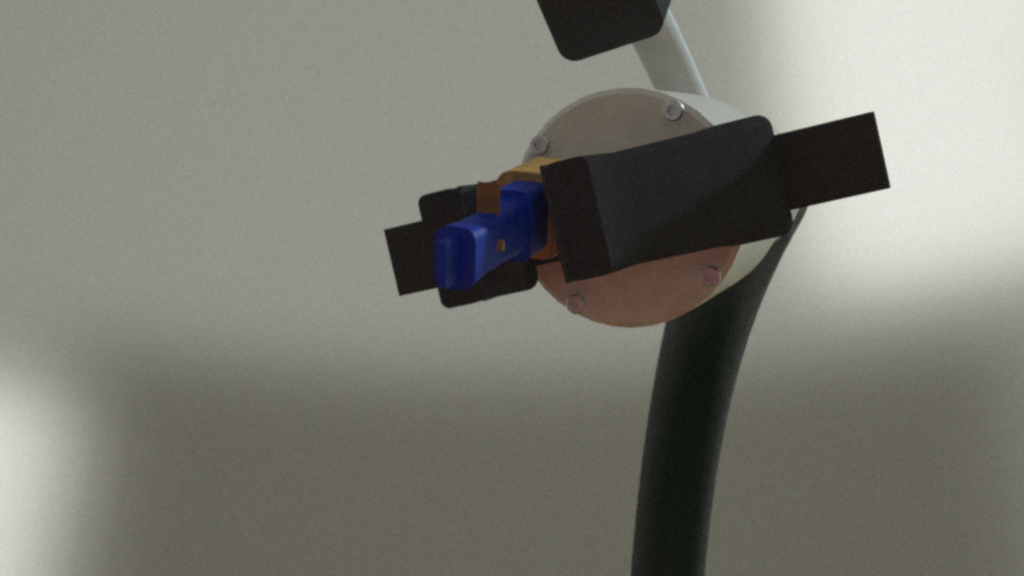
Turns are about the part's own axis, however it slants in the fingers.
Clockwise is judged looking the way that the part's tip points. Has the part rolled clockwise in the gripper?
No
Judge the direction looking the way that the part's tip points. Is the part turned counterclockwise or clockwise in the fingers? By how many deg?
Counterclockwise, 18°
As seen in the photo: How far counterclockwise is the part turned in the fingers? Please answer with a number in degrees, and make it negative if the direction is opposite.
-18
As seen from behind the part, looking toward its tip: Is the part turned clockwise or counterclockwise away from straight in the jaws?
Counterclockwise
